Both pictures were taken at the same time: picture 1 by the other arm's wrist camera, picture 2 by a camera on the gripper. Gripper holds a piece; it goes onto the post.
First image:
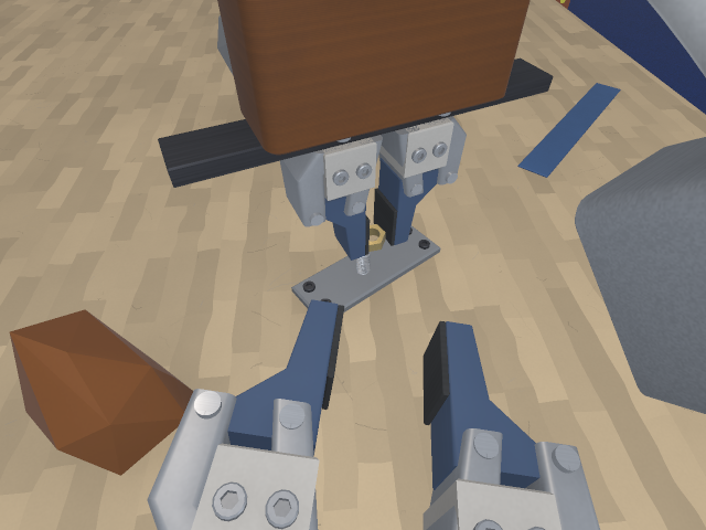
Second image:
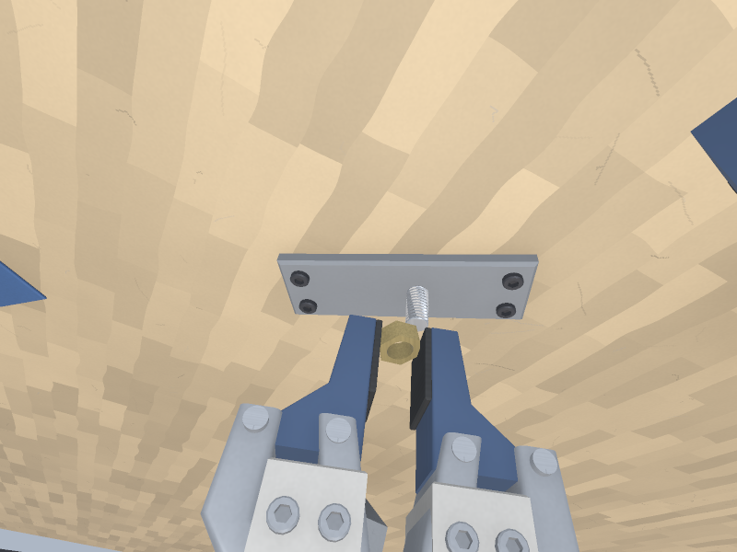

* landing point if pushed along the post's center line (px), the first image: (372, 247)
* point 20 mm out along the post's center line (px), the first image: (364, 215)
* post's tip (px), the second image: (416, 325)
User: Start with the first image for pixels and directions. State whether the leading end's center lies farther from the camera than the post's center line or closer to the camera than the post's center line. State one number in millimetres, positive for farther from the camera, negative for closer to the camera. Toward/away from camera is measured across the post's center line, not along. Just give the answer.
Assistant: 3
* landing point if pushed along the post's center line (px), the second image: (397, 324)
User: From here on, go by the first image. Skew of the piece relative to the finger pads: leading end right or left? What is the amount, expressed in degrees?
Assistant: right, 10 degrees
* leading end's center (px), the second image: (397, 334)
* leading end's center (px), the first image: (372, 241)
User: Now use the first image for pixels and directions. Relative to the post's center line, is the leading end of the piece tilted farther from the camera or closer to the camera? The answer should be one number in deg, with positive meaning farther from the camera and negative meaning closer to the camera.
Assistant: 12
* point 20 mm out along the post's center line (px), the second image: (415, 397)
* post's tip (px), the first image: (363, 252)
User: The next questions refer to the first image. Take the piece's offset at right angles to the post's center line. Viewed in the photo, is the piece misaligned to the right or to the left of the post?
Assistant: Right
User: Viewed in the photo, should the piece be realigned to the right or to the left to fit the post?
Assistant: Left
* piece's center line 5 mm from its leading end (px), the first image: (371, 234)
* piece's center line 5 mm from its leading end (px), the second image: (400, 350)
